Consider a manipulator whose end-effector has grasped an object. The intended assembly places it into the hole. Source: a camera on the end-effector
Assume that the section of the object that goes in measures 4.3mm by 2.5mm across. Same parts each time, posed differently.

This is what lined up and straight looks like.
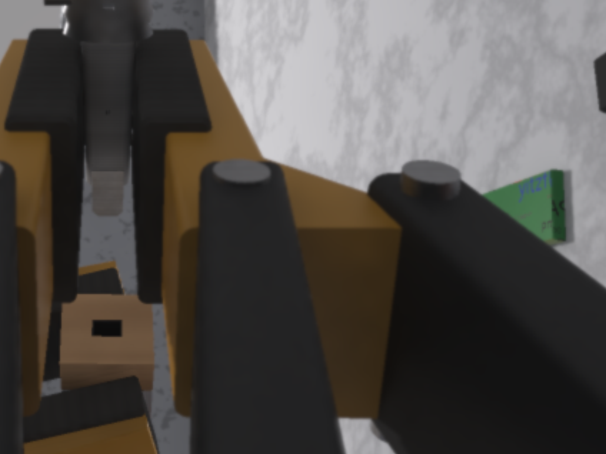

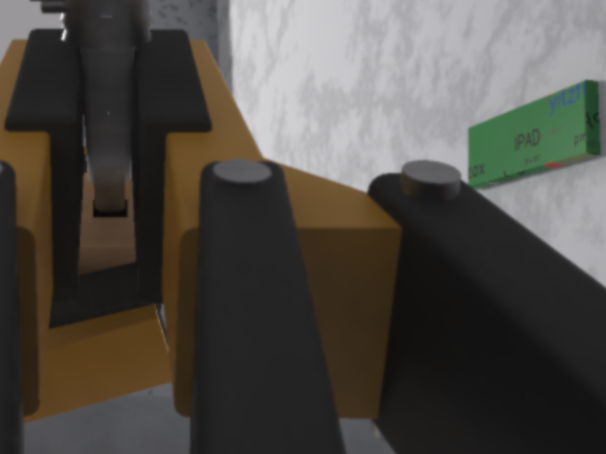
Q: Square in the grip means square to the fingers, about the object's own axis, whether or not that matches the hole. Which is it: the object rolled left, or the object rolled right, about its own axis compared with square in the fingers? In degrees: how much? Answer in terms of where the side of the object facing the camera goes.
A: 0°
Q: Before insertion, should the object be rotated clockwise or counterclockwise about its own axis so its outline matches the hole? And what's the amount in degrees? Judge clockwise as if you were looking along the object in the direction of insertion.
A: 0°
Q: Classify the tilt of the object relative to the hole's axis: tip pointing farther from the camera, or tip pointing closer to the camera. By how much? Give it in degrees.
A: 0°
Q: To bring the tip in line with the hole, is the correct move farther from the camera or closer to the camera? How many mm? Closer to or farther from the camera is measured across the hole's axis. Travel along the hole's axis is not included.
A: 0.0 mm
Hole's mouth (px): [110, 208]
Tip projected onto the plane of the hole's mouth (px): [110, 208]
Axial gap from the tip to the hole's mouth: 0.2 mm

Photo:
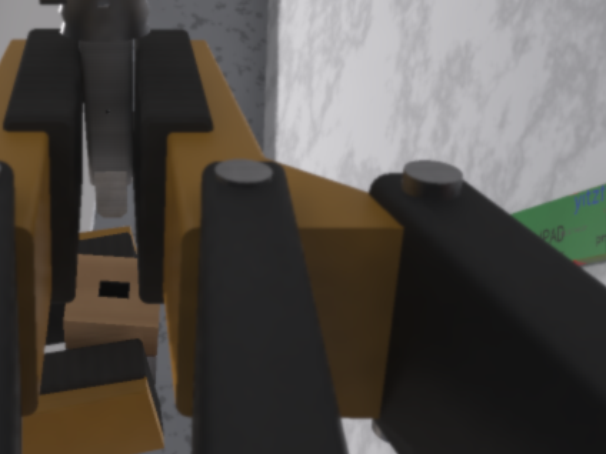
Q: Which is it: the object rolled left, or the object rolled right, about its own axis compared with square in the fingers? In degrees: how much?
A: Left, 1°
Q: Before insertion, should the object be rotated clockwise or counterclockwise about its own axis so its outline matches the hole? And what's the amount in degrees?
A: Clockwise, 4°
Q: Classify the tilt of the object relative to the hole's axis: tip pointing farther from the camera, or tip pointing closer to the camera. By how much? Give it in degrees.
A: Closer, 1°
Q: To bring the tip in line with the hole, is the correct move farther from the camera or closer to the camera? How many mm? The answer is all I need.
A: Farther, 3.9 mm
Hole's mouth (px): [114, 289]
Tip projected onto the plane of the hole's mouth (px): [112, 309]
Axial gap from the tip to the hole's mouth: 23.5 mm

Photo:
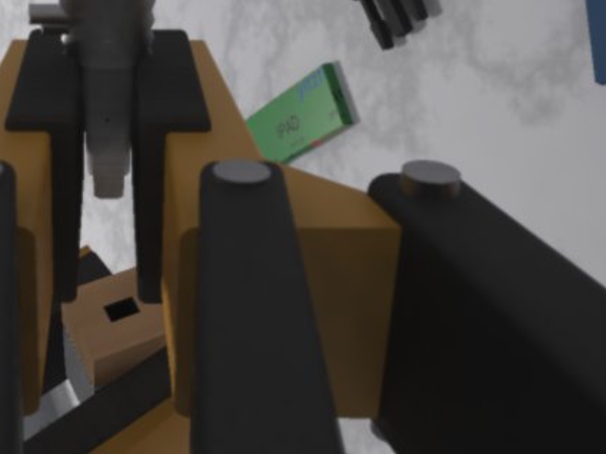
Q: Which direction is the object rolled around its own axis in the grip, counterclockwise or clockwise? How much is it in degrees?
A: 0°
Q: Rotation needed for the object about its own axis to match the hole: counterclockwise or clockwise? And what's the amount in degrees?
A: Counterclockwise, 24°
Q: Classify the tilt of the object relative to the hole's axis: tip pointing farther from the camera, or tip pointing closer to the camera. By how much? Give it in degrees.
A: Farther, 12°
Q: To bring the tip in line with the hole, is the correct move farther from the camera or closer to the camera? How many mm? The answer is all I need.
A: Closer, 6.1 mm
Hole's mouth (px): [121, 309]
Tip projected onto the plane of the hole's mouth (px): [108, 276]
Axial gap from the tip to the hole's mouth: 19.8 mm

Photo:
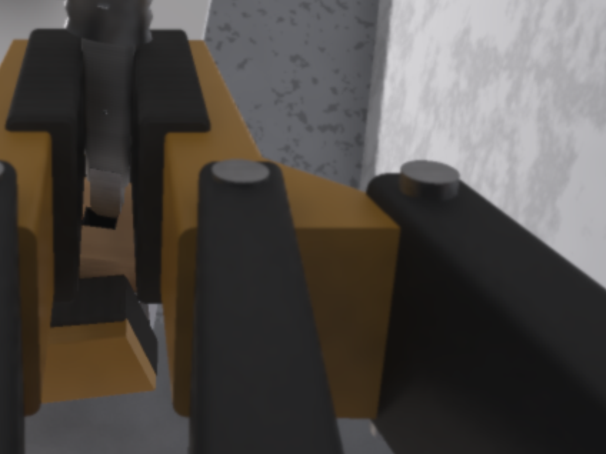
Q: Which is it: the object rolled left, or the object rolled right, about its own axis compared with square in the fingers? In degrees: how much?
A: Left, 14°
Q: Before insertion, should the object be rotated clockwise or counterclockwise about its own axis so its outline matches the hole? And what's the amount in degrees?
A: Counterclockwise, 3°
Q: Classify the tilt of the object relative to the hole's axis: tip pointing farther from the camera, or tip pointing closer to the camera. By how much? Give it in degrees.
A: Closer, 7°
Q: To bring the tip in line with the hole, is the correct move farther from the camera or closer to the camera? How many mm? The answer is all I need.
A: Farther, 0.1 mm
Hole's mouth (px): [100, 218]
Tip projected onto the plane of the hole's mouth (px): [108, 217]
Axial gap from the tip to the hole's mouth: 1.4 mm
